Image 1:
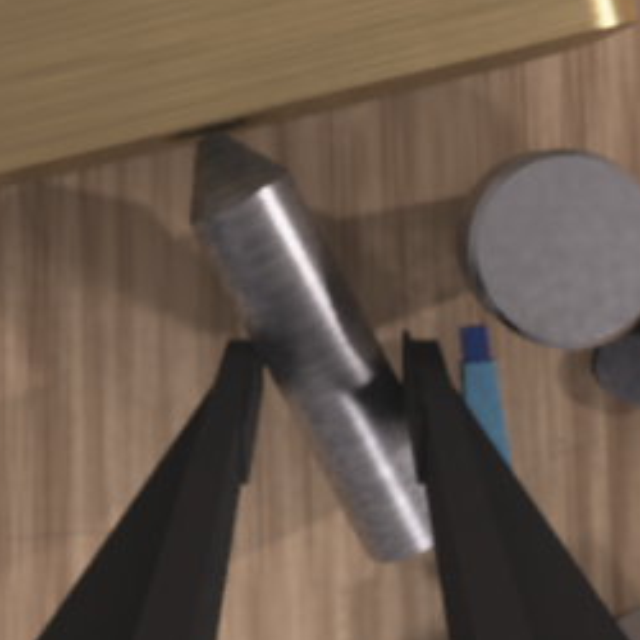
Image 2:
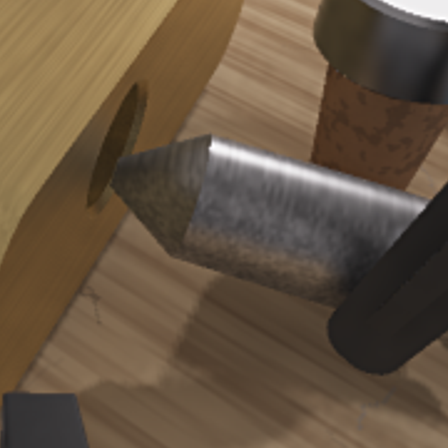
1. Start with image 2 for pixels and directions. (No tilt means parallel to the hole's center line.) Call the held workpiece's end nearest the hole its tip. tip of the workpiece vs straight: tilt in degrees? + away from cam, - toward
-15°
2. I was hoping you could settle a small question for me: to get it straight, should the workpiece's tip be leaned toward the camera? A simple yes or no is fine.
No
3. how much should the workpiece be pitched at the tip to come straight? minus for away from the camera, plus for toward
-15°
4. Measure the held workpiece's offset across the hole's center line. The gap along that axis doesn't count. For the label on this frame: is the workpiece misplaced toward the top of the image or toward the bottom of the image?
Bottom
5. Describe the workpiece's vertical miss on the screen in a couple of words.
Too far down
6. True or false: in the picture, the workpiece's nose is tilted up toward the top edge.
False
